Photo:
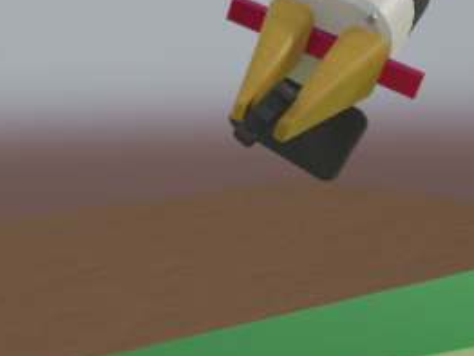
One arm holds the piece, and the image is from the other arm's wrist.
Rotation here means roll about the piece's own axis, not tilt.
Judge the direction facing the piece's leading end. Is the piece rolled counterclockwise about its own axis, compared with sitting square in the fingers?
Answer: No
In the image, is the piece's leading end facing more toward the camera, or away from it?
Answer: Toward
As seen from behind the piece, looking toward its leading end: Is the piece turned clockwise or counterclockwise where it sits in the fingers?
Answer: Counterclockwise
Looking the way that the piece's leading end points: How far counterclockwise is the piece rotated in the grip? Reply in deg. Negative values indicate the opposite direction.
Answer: 18.0
